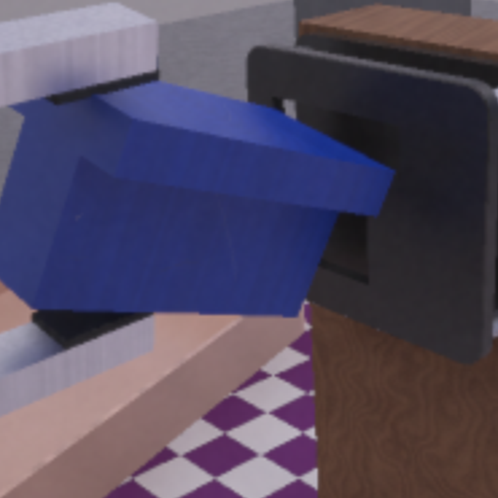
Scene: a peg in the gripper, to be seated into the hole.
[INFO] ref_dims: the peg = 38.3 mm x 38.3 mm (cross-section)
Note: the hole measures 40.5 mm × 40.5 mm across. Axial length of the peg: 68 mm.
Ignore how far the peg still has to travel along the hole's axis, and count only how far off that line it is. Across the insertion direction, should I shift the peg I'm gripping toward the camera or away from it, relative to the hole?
I should shift it away from the camera.

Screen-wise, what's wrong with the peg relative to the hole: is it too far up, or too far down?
It's too far down on the screen.

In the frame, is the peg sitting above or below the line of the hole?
Below

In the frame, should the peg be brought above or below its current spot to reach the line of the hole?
Above

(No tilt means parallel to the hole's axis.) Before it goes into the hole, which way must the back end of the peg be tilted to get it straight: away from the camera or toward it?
The back end must be tilted 12° away from the camera.

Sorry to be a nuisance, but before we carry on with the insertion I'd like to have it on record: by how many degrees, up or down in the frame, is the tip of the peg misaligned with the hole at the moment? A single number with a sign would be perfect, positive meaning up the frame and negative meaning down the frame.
-19°

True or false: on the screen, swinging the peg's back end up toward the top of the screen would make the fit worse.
True

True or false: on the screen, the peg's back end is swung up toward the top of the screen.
True

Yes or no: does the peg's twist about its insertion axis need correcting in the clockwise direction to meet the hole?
No

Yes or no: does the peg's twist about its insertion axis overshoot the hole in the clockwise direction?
Yes
